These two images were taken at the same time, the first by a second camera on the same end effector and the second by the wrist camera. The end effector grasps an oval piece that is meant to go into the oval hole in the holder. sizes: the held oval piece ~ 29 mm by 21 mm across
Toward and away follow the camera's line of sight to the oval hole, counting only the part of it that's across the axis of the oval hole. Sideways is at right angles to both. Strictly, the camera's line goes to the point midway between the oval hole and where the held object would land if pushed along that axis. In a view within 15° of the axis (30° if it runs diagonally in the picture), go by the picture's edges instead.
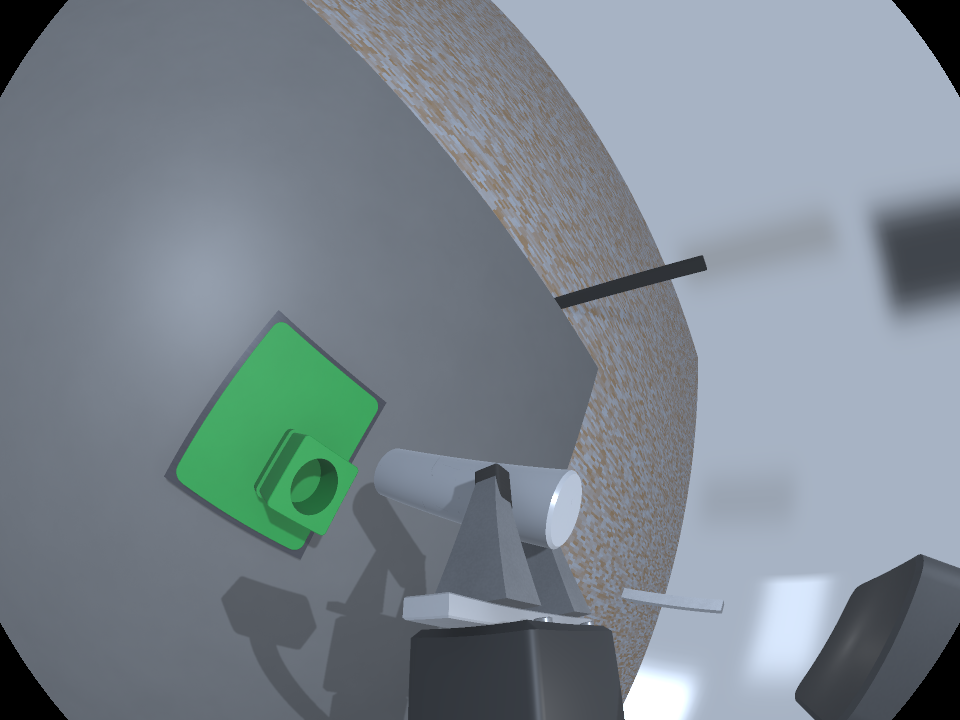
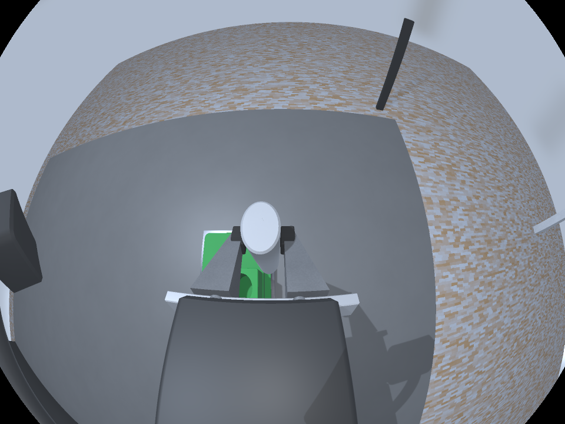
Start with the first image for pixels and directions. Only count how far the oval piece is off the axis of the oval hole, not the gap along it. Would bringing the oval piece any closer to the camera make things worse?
No
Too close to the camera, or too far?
Too far.
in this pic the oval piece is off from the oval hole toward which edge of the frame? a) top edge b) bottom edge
a
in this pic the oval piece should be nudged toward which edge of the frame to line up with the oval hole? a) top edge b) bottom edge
b
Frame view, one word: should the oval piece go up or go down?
down
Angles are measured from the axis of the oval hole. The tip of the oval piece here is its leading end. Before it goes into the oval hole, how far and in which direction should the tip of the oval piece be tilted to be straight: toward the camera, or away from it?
3° away from the camera
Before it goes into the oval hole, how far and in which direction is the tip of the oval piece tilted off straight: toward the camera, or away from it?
3° toward the camera
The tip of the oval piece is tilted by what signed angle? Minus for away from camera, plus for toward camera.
+3°
